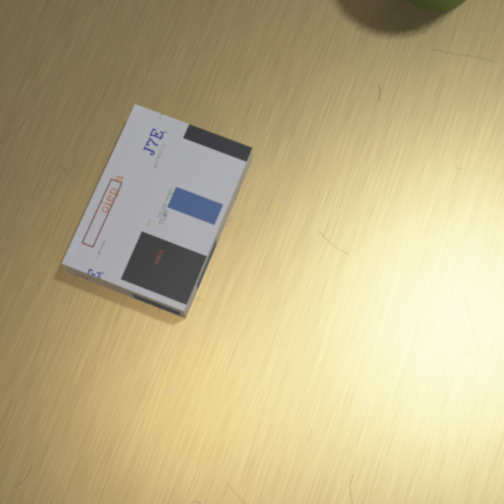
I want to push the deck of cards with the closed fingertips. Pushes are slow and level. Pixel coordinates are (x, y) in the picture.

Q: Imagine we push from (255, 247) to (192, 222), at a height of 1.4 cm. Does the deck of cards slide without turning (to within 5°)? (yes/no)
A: yes
